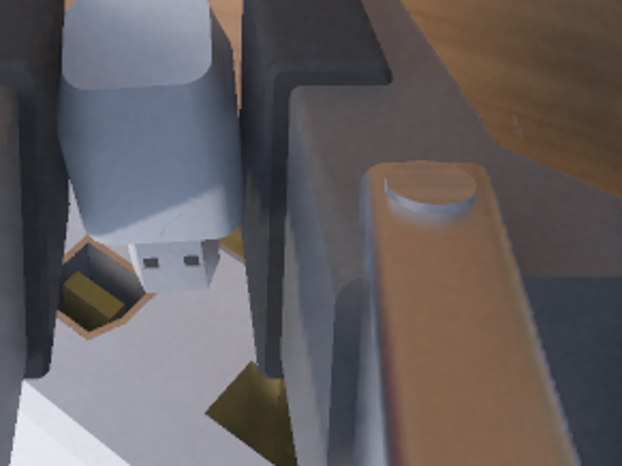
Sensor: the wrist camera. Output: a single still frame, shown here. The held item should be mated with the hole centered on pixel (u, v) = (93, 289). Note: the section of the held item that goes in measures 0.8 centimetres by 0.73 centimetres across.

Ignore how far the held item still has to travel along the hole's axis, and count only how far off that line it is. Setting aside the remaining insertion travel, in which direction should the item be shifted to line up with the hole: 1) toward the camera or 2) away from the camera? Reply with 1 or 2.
2
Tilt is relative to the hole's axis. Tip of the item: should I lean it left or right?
Left.
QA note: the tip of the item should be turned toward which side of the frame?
Left
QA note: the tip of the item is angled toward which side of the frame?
Right
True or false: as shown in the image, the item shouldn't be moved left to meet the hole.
False
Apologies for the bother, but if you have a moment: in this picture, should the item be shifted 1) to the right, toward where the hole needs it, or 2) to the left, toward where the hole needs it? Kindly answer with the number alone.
2
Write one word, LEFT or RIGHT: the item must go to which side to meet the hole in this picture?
LEFT
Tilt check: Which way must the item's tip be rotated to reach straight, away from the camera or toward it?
The tip must be rotated 10.0° toward the camera.
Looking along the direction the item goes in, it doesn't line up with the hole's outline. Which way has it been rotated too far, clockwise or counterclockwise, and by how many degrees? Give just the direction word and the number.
counterclockwise 40.3
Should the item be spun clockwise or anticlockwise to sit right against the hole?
clockwise
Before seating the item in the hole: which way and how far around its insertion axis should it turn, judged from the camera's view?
clockwise 40.3°
